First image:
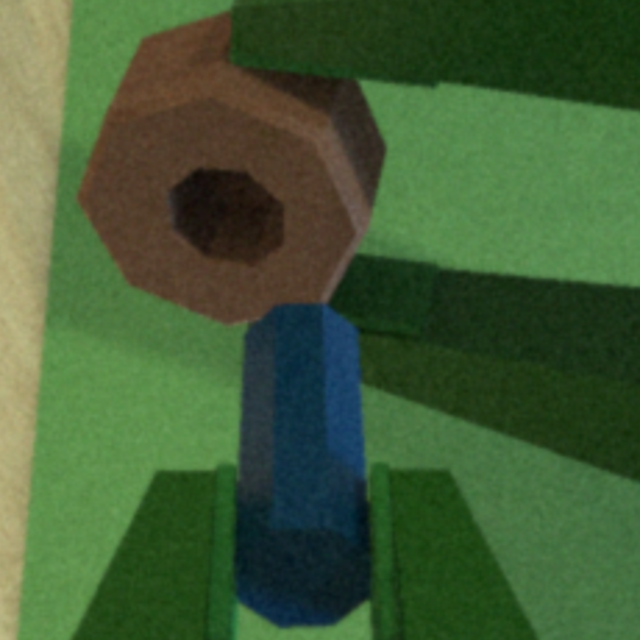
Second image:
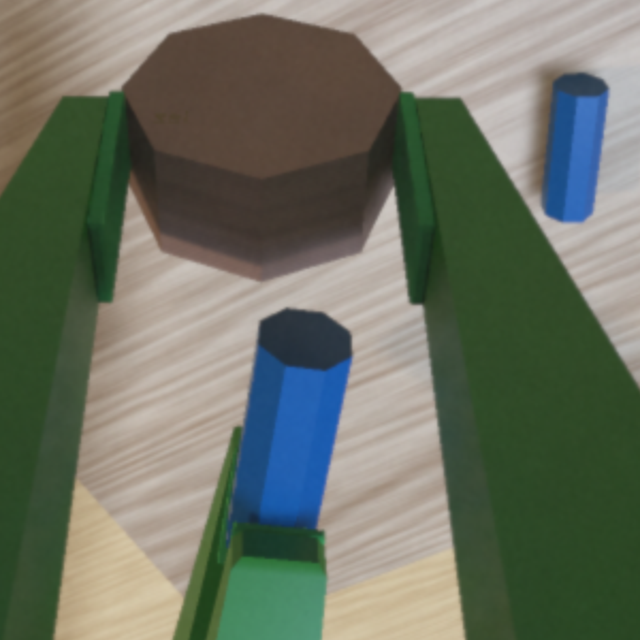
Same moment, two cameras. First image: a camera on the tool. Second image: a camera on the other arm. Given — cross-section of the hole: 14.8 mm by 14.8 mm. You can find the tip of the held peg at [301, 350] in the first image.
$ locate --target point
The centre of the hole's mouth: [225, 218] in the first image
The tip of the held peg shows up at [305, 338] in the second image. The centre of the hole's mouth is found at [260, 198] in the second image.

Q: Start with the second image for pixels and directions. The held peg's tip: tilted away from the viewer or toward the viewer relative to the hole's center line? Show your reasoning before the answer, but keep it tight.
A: Tip at [305, 338]
30 mm back along its center line: [276, 492]
If it were straight, that would be at [300, 466]
The difference has a component of 30.1 px toward the viewer
At about 5.52 px/mm, that's 30.1 / 5.52 = 5.5 mm
Its back end leans asin(5.5 / 30) = 11° that way, so its tip points away from the viewer
So: Away

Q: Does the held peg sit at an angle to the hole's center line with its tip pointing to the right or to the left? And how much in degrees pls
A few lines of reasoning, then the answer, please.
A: Tip at [305, 338]
30 mm back along its center line: [276, 492]
If it were straight, that would be at [300, 466]
The difference has a component of 23.3 px to the left
At about 6.39 px/mm, that's 23.3 / 6.39 = 3.6 mm
Its back end leans asin(3.6 / 30) = 7° that way, so its tip points to the right
So: Right, 7°

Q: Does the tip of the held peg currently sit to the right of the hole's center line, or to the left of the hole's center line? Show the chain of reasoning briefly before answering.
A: Tip at [305, 338], hole at [260, 198]
Gap along the axis ≈ 15.7 mm
Pushed straight in, it lands at [308, 258]
Its miss has a component of 49.2 px to the right
Scale that way ≈ 7.21 px/mm
Offset = 49.2 / 7.21 = 6.8 mm
So: Right

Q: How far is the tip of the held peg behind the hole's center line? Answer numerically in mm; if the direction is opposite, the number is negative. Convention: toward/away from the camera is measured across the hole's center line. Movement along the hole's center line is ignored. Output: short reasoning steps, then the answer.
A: The second image: tip at [305, 338], hole at [260, 198]
The first image: tip at [301, 350], hole at [225, 218]
Let g be the gap along the axis, d the offset away from the second image's camera, and s the offset to the right in the second image
s ≈ 6.8 mm
In the second image it looks 19.9 mm out along the axis: 0.75 g - 0.66 d + 0.02 s = 19.9
In the first image it looks 13.7 mm across the axis (right is positive): -0.94 d + 0.34 s = 13.7
Solving: g = 15.7 mm, d = -12.1 mm
So: -12.1

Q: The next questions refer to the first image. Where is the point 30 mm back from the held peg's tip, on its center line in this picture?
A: [303, 515]

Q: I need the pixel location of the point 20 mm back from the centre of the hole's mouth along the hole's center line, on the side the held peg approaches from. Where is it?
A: [189, 322]

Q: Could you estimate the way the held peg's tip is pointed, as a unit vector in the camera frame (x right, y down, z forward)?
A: [-0.02, -0.62, 0.78]

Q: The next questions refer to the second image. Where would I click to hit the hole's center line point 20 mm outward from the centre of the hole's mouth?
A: [260, 296]

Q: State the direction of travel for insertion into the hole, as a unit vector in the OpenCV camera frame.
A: [0.00, -0.80, -0.60]

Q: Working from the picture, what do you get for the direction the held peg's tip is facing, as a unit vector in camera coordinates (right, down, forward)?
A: [0.13, -0.89, -0.44]

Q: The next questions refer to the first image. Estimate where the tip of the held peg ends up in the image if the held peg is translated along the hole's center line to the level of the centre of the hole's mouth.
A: [322, 269]

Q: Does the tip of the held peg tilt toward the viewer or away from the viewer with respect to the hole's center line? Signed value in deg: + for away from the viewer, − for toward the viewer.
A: 10

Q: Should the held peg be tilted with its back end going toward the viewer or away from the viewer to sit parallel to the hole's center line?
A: Away
